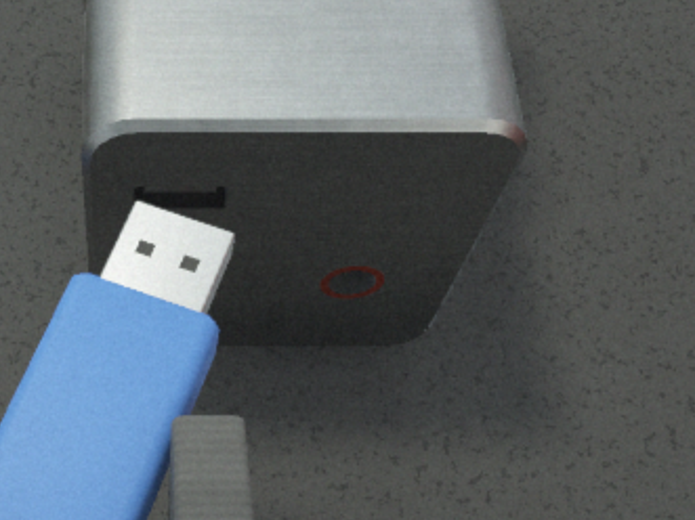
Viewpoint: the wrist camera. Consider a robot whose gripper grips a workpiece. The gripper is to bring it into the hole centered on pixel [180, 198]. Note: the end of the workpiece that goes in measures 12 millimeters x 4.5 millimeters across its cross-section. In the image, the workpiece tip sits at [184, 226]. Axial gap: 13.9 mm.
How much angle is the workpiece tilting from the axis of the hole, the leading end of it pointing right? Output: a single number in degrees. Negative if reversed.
22
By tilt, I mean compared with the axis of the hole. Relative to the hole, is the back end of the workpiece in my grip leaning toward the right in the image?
No
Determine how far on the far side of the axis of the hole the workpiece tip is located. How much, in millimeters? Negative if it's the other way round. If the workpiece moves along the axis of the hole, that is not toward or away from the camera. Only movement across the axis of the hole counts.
-13.9
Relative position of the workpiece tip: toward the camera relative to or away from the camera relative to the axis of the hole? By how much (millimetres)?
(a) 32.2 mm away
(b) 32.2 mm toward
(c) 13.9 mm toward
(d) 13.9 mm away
c
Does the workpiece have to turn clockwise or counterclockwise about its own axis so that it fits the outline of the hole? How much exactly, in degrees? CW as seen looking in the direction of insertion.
0°
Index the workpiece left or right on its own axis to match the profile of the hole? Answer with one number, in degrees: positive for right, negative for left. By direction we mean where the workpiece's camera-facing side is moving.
0
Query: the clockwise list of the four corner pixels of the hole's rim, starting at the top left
[133, 187], [228, 187], [225, 208], [133, 208]
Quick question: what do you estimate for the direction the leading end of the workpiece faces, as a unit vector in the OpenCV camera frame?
[0.37, -0.85, 0.38]
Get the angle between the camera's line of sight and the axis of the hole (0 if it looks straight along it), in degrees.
55°
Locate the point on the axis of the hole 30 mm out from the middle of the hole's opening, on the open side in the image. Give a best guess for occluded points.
[185, 404]
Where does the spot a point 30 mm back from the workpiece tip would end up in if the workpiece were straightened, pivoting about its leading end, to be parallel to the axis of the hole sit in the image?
[191, 471]
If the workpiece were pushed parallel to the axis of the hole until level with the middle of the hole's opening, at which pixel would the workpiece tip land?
[181, 130]
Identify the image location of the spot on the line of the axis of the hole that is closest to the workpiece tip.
[182, 288]
